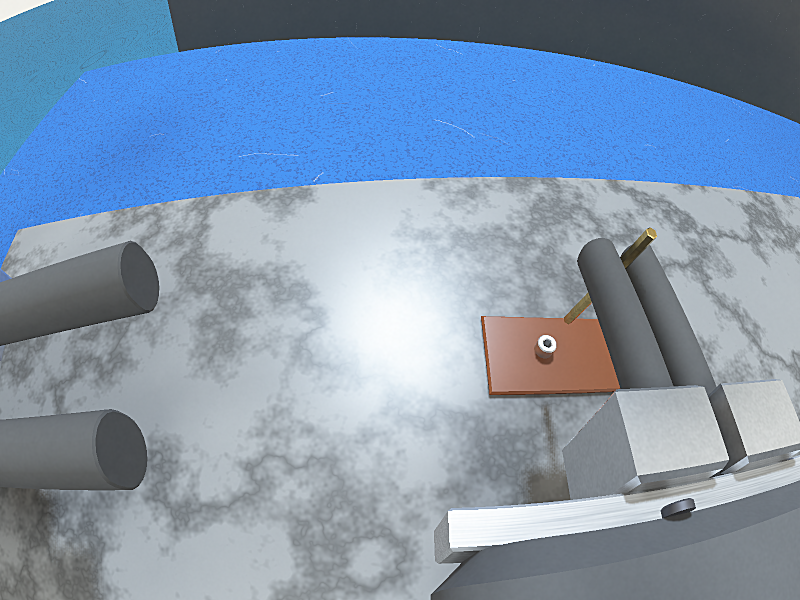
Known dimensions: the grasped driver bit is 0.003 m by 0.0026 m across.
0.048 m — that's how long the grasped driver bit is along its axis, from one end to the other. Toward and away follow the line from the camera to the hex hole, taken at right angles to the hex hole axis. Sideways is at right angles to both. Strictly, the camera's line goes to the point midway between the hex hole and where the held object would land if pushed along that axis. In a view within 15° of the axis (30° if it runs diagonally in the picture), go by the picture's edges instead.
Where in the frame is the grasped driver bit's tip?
[567, 320]
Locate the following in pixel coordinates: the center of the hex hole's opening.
[547, 343]
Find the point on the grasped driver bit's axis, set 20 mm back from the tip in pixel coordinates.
[596, 290]
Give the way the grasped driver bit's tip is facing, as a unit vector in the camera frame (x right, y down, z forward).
[-0.06, 0.41, 0.91]
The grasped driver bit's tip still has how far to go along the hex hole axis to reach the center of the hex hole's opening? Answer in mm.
21 mm
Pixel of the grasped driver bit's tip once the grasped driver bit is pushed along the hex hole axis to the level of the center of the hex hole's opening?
[545, 352]
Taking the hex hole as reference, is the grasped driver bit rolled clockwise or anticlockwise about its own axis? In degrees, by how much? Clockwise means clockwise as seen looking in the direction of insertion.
Unclear from this view: probably between 23.0 degrees clockwise and 11.0 degrees anticlockwise. I'd look again from closer, or from another side.
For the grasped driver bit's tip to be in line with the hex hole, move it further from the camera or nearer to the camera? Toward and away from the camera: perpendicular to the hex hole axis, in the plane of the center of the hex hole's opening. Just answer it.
Further
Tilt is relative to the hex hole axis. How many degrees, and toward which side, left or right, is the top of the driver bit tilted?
6.6 degrees, right
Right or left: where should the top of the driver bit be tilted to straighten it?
left
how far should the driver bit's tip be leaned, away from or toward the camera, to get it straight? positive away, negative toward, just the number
-7.0°
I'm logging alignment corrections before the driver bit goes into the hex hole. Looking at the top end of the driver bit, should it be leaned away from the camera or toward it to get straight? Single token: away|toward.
away
